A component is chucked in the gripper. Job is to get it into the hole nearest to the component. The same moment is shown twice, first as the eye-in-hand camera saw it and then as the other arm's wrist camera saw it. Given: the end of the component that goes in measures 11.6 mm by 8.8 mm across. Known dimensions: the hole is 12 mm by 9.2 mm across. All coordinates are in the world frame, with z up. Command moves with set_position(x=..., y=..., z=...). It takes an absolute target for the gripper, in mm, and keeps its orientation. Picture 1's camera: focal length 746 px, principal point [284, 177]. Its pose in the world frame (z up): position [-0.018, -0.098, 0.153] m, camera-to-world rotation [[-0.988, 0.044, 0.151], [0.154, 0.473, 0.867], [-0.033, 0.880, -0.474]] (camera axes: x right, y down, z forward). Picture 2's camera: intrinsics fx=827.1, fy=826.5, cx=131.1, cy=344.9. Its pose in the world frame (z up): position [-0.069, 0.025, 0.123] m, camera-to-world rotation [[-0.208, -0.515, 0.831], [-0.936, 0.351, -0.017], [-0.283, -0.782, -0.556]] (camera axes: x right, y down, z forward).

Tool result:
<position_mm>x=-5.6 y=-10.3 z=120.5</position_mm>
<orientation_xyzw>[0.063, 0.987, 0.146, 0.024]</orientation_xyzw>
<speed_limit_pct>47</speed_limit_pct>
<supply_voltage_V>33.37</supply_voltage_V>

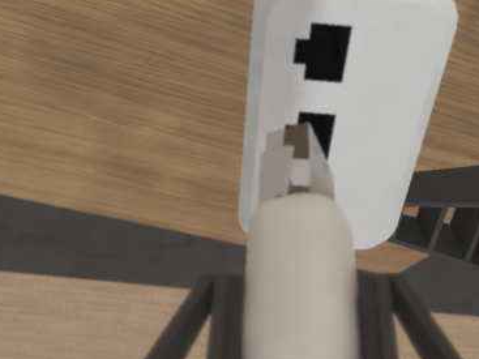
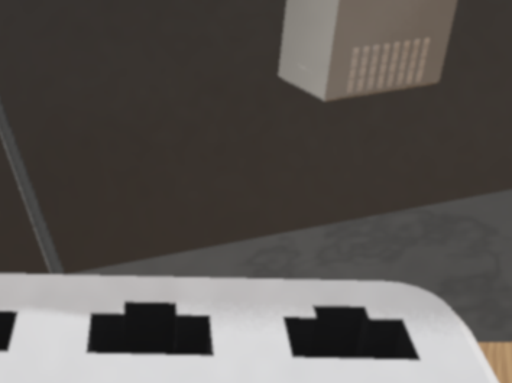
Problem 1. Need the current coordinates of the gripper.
x=-5.6 y=-10.3 z=120.5
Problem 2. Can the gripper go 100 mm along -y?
set_position(x=-5.6, y=-110.3, z=120.5)
